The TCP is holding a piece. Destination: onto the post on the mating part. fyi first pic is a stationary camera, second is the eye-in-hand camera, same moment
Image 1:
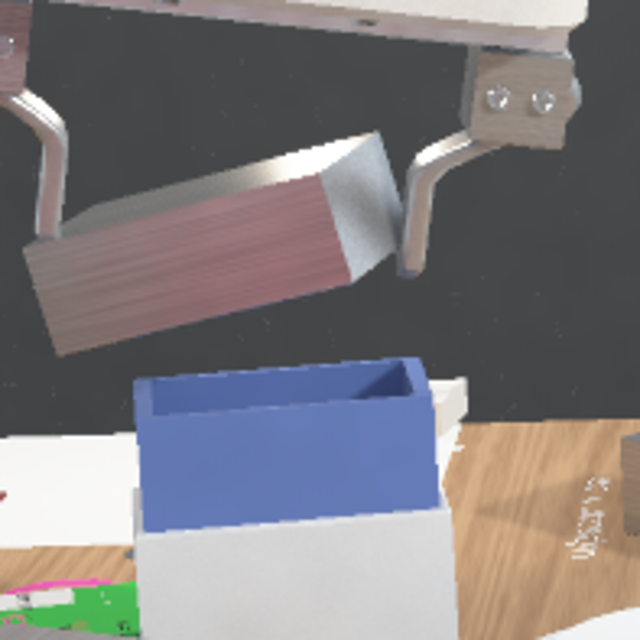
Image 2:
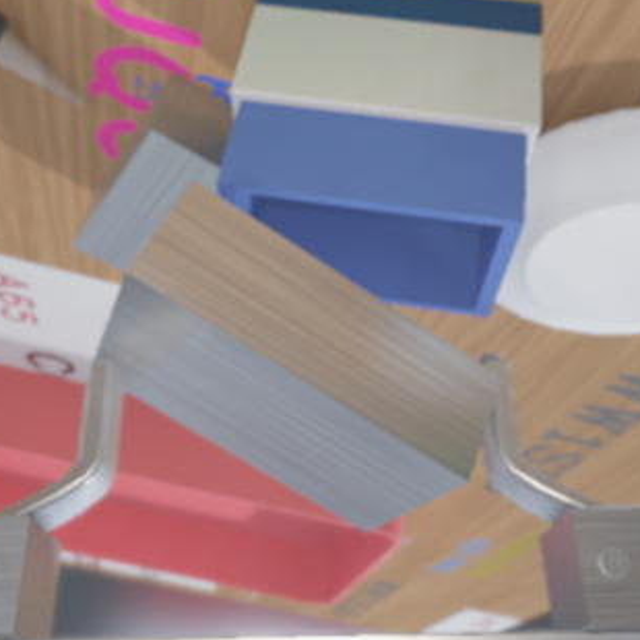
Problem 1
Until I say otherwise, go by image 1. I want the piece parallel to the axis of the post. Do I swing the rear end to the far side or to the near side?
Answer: Near side
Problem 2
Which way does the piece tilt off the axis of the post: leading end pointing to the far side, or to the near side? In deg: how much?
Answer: Near side, 5°
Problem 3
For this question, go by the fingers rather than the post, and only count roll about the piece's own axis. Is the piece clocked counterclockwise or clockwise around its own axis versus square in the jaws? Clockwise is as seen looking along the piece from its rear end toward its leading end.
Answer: Clockwise
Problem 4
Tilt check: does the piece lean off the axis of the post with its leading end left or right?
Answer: Right
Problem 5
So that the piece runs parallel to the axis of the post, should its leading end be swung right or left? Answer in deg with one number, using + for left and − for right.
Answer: 13
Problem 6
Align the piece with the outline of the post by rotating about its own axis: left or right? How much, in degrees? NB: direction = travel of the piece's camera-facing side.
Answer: Right, 22°
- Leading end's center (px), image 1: (236, 296)
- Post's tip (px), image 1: (280, 387)
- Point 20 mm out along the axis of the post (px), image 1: (273, 280)
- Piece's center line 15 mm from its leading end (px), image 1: (211, 218)
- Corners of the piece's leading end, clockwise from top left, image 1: (57, 357), (127, 309), (411, 238), (353, 283)
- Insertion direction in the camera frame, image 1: [0.04, 0.98, 0.21]
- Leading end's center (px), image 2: (311, 328)
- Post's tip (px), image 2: (362, 255)
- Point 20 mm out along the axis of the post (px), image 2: (348, 345)
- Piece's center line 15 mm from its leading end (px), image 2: (277, 394)
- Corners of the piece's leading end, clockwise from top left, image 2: (194, 178), (503, 376), (401, 443), (147, 287)
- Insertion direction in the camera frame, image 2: [0.16, -0.85, 0.50]
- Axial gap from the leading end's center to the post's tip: 1.76 cm
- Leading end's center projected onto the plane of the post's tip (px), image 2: (326, 250)
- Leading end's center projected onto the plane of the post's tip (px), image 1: (243, 390)
